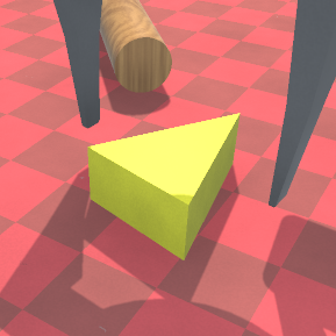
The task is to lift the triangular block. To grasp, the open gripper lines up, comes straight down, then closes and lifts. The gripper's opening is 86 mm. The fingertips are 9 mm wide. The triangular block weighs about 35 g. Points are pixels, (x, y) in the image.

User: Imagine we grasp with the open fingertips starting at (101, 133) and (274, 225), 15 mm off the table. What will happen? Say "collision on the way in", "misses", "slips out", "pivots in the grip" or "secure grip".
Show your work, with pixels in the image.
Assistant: Way in: clear.
The fingers overlap it by 10 mm from their tips.
Width at the pads: 35 mm
Once gripped, the pads press on it about 20° from head-on.
Weight: about 35 g
Center of mass: (171, 178), 1 mm horizontally from the middle of where it's gripped
The pads can hold that.
Answer: secure grip
